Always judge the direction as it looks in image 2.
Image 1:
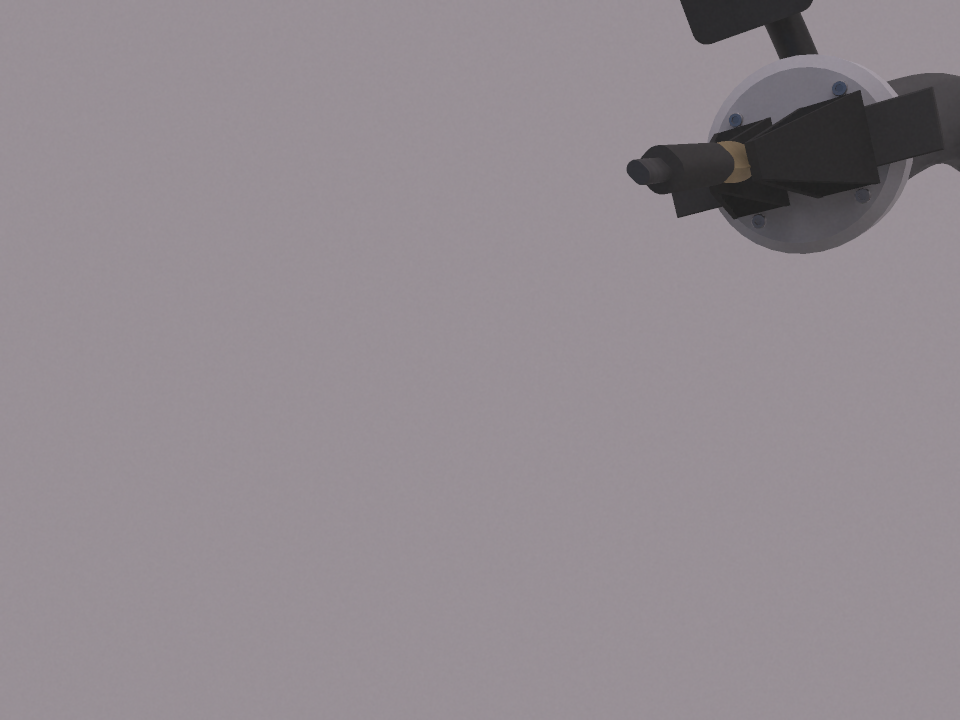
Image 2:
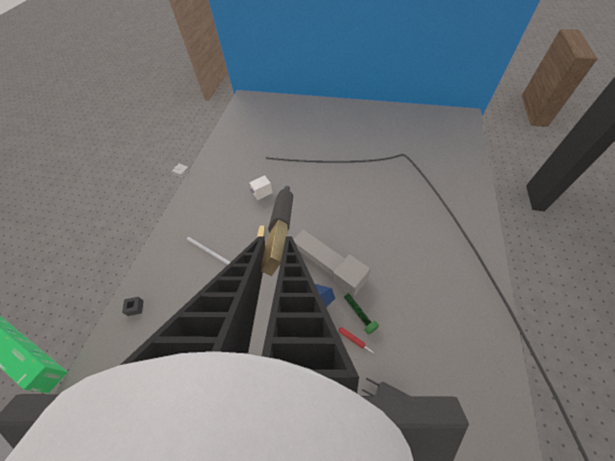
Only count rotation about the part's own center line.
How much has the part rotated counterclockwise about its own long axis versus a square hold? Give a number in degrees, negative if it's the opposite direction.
-32
